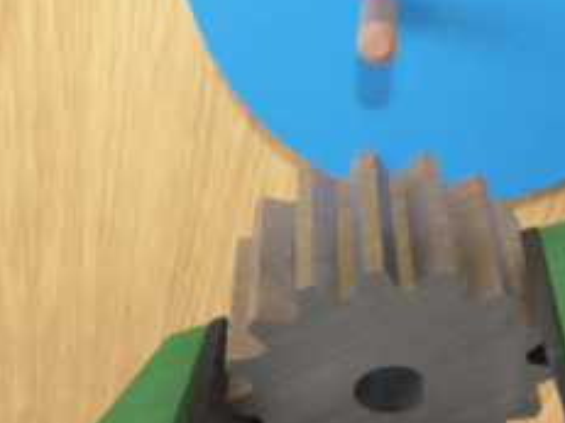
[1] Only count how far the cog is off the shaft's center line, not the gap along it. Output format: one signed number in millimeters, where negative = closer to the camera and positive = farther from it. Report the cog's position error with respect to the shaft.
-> 4.6
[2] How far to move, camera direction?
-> 4.6 mm toward the camera.
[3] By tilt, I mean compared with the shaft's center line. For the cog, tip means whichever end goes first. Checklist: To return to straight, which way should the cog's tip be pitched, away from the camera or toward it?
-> The tip should be pitched 9° away from the camera.
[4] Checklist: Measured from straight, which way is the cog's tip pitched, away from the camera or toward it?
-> The tip is pitched 9° toward the camera.
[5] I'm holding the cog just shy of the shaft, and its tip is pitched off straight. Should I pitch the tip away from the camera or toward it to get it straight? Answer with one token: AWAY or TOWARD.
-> AWAY
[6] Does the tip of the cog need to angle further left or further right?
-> Further right
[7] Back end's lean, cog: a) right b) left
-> a
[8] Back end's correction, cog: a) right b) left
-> b
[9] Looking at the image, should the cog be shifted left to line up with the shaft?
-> Yes
